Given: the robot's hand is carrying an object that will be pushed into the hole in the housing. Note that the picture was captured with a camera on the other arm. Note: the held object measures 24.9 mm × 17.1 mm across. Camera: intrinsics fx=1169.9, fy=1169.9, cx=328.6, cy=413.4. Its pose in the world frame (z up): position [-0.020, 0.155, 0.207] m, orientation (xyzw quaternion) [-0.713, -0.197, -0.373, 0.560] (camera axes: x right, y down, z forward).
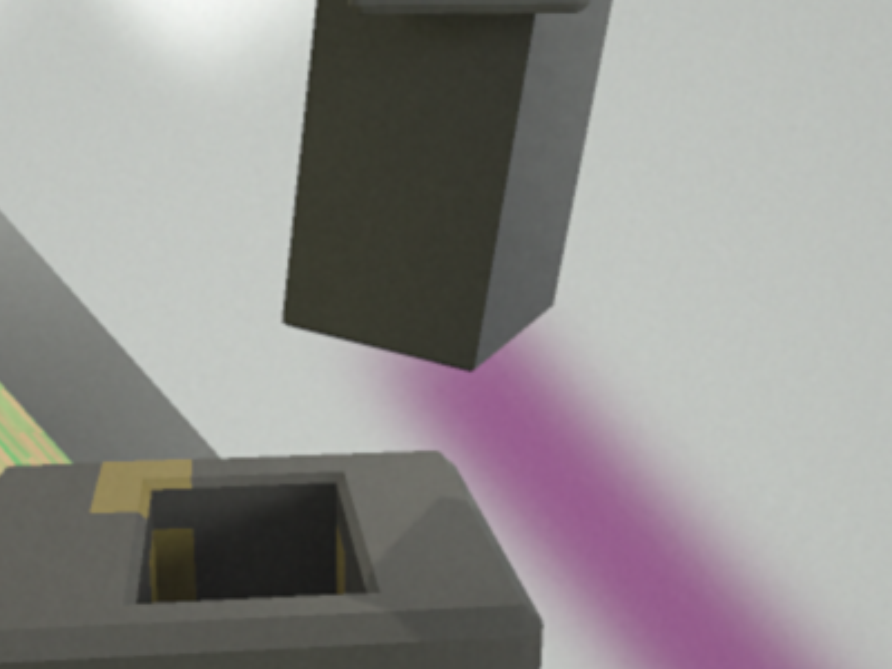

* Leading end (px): (426, 316)
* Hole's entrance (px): (247, 529)
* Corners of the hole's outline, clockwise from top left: (150, 481), (336, 474), (368, 588), (134, 599)
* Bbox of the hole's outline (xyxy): [134, 474, 368, 599]
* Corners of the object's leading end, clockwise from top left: (280, 326), (390, 272), (552, 309), (473, 374)
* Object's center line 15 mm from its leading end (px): (452, 149)
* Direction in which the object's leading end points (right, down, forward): [-0.12, 0.93, 0.36]
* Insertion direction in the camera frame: [0.00, 0.95, 0.31]
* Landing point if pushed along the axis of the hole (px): (421, 538)
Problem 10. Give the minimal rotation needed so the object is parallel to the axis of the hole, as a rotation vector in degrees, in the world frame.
[-3, -6, -3]
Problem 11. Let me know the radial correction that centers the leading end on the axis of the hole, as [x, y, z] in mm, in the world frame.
[-10.6, 4.8, -12.5]
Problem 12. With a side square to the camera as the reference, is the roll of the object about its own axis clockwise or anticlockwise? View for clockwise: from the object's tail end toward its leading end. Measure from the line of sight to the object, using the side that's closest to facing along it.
Clockwise
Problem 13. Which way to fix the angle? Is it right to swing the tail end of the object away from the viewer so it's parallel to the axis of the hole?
Yes
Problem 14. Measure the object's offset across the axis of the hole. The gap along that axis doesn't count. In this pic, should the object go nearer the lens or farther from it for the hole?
Farther
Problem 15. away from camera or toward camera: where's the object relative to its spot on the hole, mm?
toward camera, 2.4 mm
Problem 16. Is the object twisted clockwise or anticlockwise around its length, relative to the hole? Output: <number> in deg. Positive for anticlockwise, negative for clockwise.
-29.9
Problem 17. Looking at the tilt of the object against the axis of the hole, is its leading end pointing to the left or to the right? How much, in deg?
6.9° left
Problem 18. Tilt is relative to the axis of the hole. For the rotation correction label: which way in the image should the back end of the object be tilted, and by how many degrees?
Left, 6.9°
